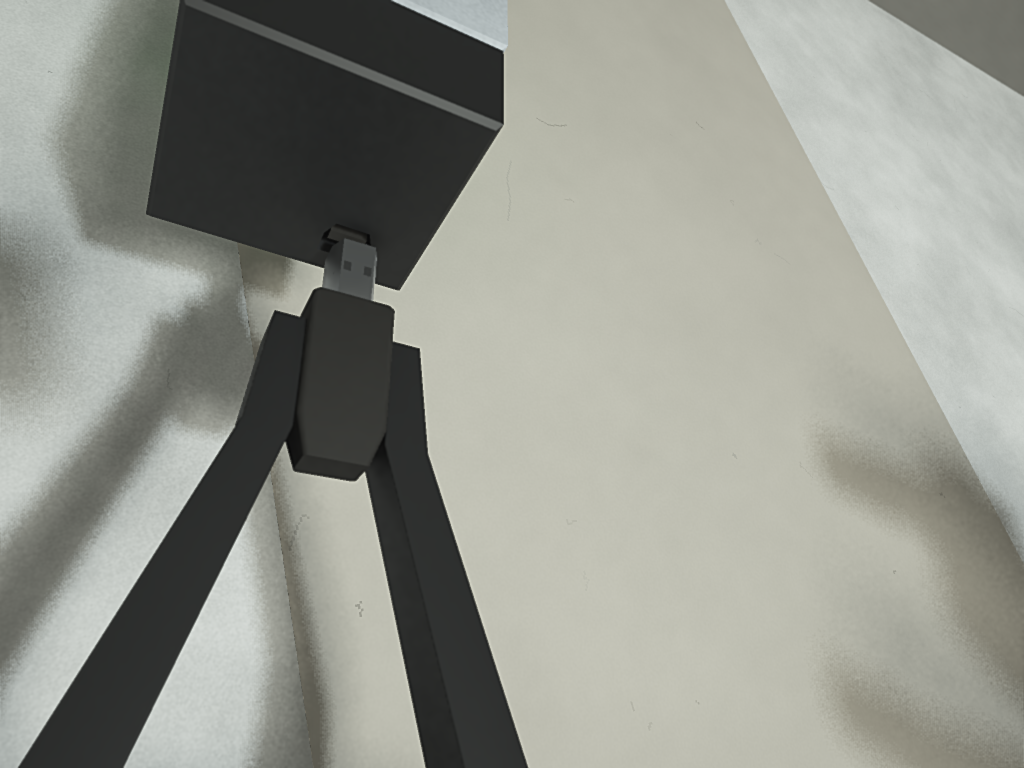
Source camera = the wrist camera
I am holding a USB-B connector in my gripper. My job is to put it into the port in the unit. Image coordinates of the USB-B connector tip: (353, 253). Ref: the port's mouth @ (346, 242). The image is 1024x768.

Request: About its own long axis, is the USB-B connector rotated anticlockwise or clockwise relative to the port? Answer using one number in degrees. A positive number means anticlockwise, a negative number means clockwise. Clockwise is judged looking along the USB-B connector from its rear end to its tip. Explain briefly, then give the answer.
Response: Across its tip, its midline runs from (331, 247) to (375, 260)
Matched to the port, that would run from (331, 247) to (375, 260)
So it's rolled about 0°
Final answer: 0

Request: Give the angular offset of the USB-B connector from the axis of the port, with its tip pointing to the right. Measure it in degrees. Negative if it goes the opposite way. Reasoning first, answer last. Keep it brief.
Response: Tip at (353, 253)
30 mm back along its center line: (337, 406)
If it were straight, that would be at (334, 402)
The difference has a component of 3.4 px to the right
At about 6.57 px/mm, that's 3.4 / 6.57 = 0.5 mm
Its rear end leans asin(0.5 / 30) = 1° that way, so its tip points to the left
Final answer: -1

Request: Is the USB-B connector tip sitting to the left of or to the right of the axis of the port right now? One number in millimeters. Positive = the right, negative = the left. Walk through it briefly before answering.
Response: Tip at (353, 253), port at (346, 242)
Gap along the axis ≈ 1.8 mm
Pushed straight in, it lands at (354, 246)
Its miss has a component of 8.7 px to the right
Scale that way ≈ 5.82 px/mm
Offset = 8.7 / 5.82 = 1.5 mm
Final answer: 1.5

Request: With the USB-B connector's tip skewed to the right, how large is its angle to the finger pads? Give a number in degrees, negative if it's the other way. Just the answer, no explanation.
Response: -1

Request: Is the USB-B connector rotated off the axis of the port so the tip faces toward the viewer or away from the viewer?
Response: Toward

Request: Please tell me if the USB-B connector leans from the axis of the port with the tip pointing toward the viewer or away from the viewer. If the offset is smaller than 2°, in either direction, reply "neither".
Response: Toward

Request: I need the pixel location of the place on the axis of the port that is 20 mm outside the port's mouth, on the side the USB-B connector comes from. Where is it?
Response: (333, 336)

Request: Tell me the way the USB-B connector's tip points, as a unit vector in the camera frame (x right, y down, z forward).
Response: [0.00, -0.88, 0.48]

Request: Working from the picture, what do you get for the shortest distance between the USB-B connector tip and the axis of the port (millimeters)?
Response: 1.6
